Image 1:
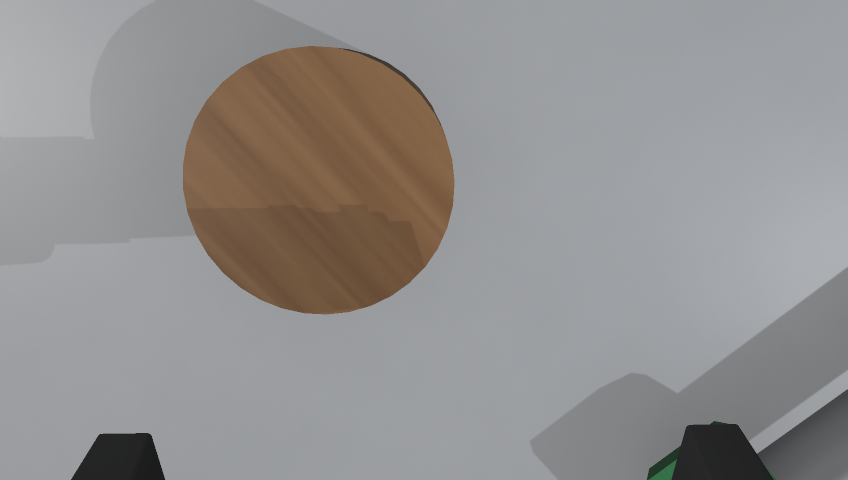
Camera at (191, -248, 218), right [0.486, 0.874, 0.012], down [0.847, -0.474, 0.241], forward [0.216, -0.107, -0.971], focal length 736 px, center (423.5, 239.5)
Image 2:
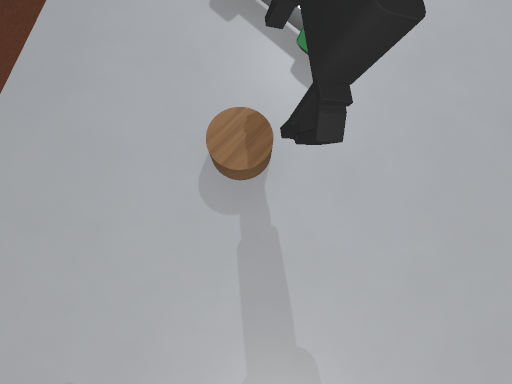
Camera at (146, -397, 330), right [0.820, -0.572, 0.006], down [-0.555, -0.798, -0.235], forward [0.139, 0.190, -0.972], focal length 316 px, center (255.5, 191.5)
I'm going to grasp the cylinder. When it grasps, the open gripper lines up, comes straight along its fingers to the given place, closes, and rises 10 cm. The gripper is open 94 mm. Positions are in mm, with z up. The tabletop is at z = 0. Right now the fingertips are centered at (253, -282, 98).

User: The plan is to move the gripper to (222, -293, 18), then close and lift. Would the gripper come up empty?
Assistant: No

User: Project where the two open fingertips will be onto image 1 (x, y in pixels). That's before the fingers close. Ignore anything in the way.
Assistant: (161, 240) and (498, 235)
